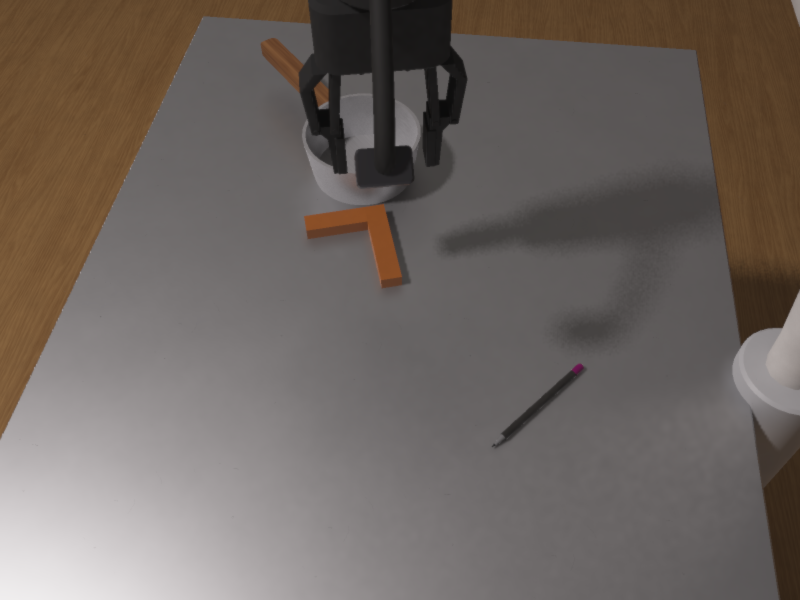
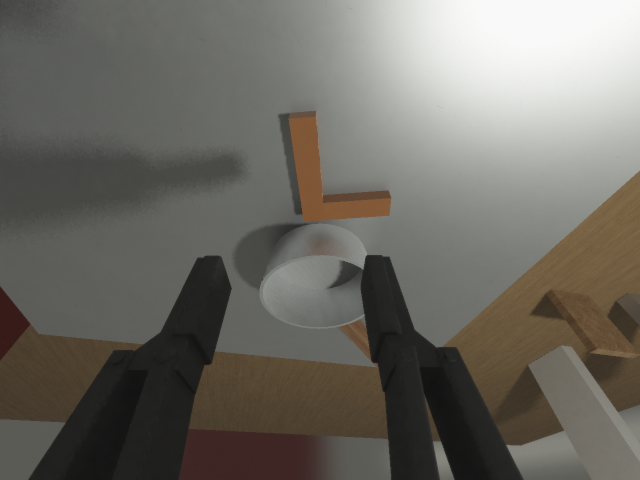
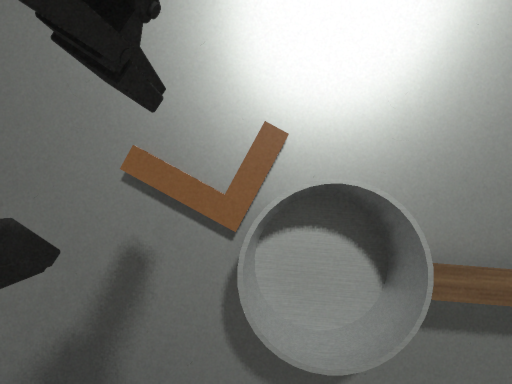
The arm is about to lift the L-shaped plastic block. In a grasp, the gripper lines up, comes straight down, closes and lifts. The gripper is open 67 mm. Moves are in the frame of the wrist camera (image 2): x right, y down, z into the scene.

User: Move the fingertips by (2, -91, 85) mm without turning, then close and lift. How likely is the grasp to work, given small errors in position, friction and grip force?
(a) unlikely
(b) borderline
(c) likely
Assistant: b

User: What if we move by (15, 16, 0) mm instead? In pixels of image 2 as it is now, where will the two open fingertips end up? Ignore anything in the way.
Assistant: (256, 306) and (391, 305)

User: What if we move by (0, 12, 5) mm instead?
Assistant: (230, 294) and (361, 293)

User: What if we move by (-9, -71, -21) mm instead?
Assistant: (190, 110) and (349, 111)

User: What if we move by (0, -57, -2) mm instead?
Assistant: (225, 156) and (363, 156)
